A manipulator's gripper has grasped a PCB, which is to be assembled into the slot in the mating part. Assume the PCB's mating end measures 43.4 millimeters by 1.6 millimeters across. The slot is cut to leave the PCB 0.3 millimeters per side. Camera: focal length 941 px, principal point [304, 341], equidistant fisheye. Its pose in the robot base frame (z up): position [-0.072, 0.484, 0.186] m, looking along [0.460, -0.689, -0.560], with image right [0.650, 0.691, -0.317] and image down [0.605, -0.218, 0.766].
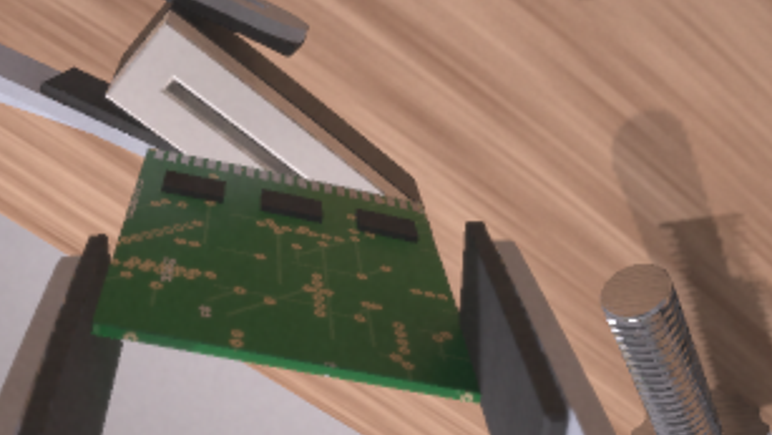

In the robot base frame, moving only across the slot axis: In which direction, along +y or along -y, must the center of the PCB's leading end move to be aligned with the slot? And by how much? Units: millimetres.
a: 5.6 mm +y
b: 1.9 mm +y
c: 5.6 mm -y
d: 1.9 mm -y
d
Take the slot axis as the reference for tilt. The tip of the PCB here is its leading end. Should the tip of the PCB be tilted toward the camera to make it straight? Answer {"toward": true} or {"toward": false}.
{"toward": true}
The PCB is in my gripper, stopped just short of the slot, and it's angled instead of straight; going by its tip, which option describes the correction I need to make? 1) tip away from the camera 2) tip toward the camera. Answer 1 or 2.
2
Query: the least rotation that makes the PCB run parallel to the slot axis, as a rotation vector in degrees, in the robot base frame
[1, 2, -1]
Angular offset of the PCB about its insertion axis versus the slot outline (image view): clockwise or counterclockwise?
counterclockwise
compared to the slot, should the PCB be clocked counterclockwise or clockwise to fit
clockwise
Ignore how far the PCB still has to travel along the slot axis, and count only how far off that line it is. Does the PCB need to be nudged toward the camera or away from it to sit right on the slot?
Away from it
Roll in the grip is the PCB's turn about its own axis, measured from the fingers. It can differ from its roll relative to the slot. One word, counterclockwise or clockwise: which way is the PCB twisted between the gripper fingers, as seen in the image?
clockwise
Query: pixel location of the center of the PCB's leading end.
[285, 178]
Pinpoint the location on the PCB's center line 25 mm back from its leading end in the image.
[288, 252]
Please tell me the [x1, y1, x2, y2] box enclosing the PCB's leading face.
[148, 147, 419, 211]
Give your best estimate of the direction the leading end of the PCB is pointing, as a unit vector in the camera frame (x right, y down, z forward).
[-0.03, -0.54, 0.84]
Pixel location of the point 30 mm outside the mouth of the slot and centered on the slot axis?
[280, 255]
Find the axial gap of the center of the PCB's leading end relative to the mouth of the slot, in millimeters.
9.1
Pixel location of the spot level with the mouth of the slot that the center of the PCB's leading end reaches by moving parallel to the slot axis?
[284, 155]
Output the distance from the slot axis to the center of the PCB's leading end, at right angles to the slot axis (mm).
2.2
